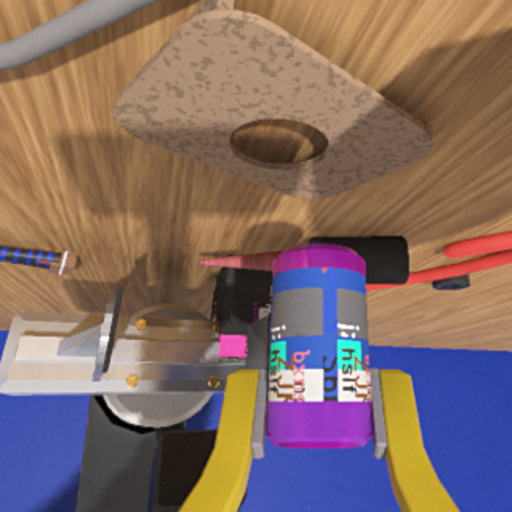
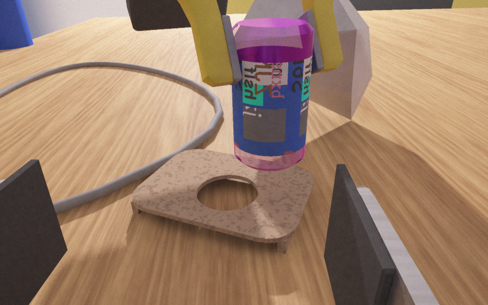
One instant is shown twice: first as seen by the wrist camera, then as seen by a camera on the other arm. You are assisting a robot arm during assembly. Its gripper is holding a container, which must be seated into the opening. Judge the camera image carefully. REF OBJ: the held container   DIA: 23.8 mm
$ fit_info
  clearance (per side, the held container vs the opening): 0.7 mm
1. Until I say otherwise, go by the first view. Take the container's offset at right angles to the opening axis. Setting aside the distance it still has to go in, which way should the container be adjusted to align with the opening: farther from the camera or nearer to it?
Nearer
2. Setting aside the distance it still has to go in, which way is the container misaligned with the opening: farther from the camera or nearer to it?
Farther
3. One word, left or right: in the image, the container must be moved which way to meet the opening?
left
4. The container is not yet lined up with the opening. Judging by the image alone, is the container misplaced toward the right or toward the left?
Toward the right
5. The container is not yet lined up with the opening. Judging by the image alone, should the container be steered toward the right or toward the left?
Toward the left
